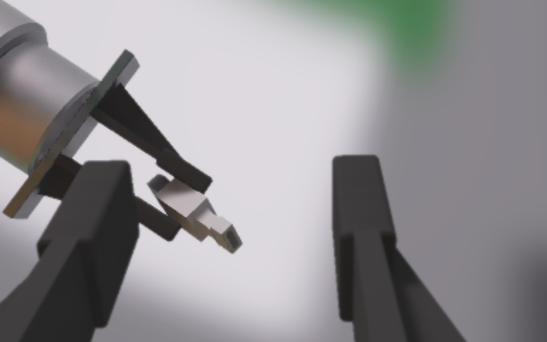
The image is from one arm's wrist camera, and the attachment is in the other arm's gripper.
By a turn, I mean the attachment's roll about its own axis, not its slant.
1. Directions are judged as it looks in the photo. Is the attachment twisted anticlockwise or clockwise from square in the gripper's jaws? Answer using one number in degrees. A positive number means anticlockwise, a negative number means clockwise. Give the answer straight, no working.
-18.3
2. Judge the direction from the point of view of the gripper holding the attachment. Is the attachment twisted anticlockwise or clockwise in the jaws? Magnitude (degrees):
Anticlockwise, 18.3 degrees
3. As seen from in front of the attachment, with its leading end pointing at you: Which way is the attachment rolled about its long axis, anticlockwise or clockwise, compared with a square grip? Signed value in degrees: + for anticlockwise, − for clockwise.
-18.3
